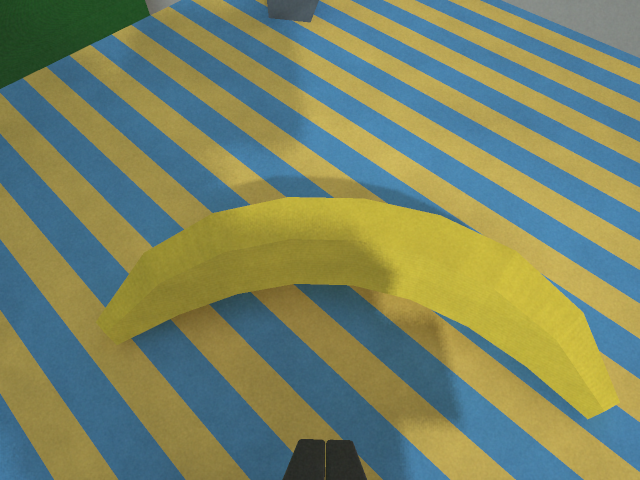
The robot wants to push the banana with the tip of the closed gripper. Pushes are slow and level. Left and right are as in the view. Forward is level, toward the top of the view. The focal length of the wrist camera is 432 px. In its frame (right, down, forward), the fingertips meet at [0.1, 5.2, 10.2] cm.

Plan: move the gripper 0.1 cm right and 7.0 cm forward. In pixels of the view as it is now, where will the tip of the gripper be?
[325, 216]

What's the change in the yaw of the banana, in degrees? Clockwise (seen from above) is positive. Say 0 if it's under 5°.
18

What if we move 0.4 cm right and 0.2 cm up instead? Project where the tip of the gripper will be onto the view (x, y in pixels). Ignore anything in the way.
[341, 457]

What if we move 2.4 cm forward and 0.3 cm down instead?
[323, 360]
